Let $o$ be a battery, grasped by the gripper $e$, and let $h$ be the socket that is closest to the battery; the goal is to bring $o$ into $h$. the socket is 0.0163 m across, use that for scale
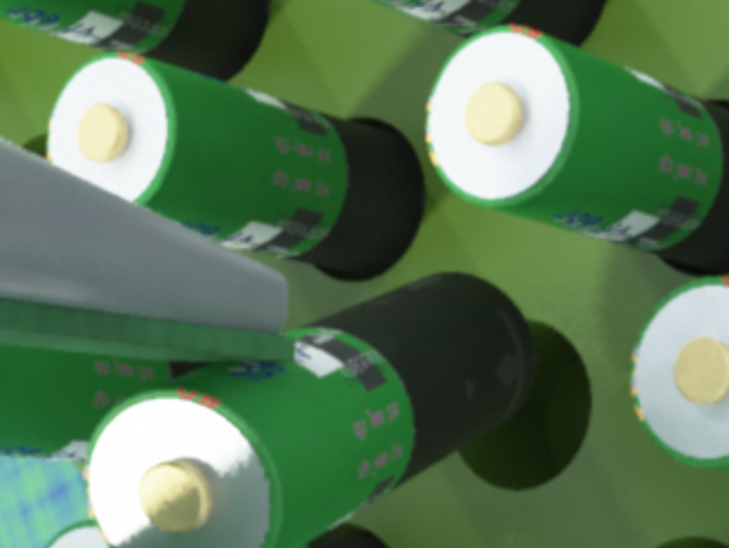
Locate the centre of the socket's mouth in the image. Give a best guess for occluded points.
[518, 404]

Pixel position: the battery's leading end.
[459, 352]

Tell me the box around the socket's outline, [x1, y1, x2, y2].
[447, 319, 591, 490]

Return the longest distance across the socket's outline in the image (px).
172

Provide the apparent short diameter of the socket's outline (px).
143

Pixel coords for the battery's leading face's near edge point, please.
[537, 358]

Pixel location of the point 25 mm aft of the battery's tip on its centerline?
[338, 413]

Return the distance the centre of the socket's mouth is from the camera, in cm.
22.3 cm

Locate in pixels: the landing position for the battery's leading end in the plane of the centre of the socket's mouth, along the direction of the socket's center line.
[563, 370]

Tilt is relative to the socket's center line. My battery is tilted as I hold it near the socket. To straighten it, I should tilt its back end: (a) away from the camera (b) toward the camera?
a

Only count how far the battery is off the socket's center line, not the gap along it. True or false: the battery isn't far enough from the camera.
True

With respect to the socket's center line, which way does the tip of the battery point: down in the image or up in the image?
Up
